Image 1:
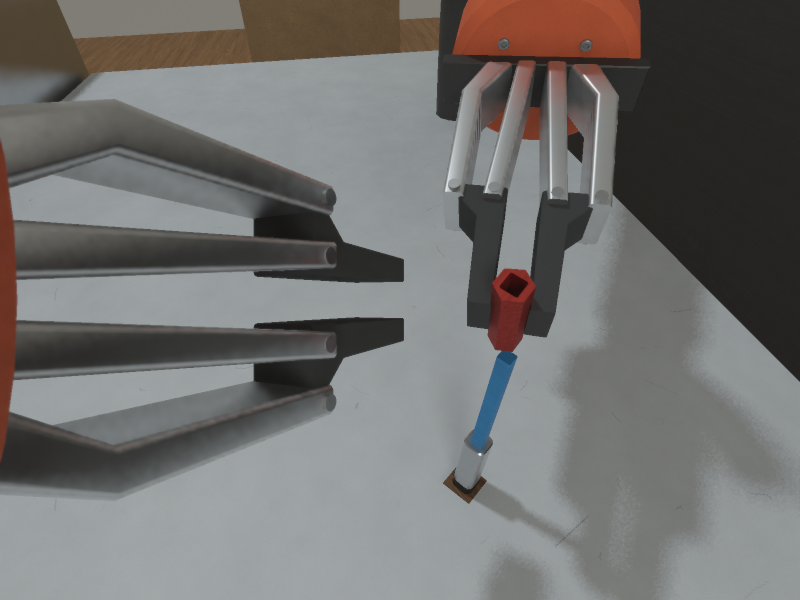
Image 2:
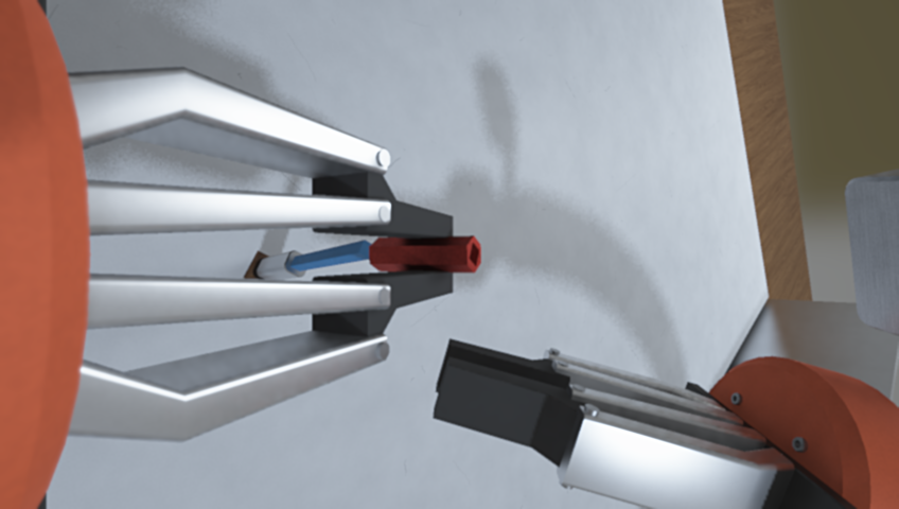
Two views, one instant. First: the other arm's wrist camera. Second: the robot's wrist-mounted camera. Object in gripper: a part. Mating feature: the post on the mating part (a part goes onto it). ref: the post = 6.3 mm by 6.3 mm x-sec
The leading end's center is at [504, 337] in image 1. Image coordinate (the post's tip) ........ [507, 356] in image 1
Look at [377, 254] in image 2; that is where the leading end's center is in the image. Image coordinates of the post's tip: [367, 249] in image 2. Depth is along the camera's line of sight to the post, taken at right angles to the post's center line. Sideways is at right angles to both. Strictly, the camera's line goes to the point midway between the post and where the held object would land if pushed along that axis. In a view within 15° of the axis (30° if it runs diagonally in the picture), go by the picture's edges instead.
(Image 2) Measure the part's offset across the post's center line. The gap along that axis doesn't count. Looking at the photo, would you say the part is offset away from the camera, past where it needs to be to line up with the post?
No
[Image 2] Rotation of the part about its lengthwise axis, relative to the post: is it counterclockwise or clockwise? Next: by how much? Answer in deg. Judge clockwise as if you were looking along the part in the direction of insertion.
Counterclockwise, 1°
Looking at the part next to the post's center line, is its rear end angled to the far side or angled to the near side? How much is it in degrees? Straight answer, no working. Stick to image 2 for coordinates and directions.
Far side, 18°
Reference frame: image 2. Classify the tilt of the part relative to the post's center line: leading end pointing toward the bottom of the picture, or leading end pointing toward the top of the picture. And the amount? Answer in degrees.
Up, 8°
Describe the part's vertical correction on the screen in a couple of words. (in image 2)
Move it up
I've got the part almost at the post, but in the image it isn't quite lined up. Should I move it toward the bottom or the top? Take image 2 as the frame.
top
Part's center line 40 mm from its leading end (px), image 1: [513, 288]
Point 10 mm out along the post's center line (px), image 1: [512, 340]
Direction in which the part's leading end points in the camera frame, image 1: [0.13, 0.46, 0.88]
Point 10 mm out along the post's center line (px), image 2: [381, 246]
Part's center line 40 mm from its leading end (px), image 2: [467, 254]
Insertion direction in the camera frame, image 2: [-0.67, 0.10, 0.73]
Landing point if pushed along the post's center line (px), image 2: [365, 256]
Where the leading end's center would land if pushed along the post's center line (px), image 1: [500, 352]
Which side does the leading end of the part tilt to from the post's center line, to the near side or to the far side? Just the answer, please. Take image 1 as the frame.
Far side
